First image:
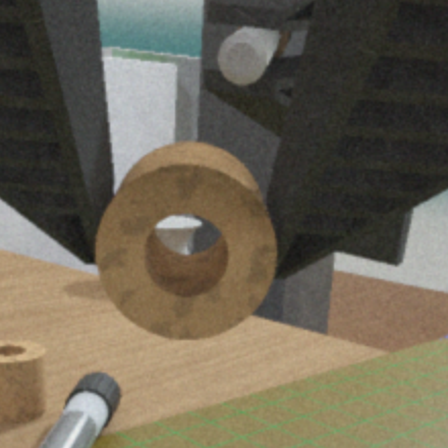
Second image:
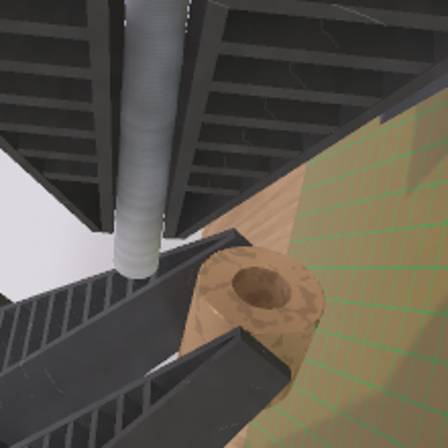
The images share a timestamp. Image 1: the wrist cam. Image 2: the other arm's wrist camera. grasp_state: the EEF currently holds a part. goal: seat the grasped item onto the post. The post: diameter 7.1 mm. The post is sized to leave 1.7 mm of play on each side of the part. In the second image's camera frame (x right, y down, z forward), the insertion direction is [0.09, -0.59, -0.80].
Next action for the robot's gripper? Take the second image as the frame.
Tilt the part's back end 3° to the right and 7° away from the viewer, pivoting on its leading end. Shift the part 21.1 mm to the left and 7.8 mm toward the viewer. Then guide it straight on.
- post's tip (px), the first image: (241, 59)
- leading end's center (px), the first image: (188, 219)
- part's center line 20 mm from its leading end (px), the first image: (186, 256)
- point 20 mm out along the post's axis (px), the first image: (228, 74)
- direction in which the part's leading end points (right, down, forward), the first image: [-0.01, -0.40, 0.92]
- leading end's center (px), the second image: (262, 287)
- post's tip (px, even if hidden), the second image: (135, 267)
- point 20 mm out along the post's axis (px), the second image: (129, 342)
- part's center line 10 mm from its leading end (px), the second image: (248, 327)
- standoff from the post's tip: 7.9 mm
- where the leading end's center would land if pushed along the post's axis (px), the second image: (271, 256)
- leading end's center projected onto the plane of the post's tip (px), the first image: (196, 205)

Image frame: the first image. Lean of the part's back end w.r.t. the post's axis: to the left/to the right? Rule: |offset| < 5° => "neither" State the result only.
right
